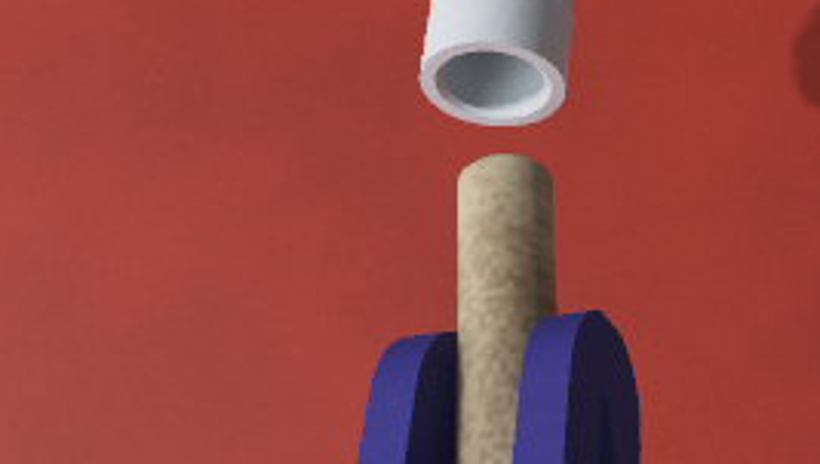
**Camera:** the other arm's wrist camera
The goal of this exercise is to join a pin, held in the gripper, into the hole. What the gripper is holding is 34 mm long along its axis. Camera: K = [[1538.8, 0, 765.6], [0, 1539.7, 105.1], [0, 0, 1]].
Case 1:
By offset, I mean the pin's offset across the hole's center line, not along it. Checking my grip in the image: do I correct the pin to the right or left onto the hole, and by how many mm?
Left, 2 mm

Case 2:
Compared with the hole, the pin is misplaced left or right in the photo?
Right

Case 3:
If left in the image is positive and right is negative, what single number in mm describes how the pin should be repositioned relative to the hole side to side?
+2 mm

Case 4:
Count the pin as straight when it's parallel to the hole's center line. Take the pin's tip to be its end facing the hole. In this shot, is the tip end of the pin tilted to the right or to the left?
It's tilted to the left.

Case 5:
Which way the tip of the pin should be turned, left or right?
It should be turned to the right.

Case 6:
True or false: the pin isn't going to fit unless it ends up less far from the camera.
False

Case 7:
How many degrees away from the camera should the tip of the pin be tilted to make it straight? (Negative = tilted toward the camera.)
-3.0°

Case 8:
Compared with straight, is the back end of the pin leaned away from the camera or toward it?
Toward the camera

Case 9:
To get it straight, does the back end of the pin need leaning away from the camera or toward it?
Away from the camera
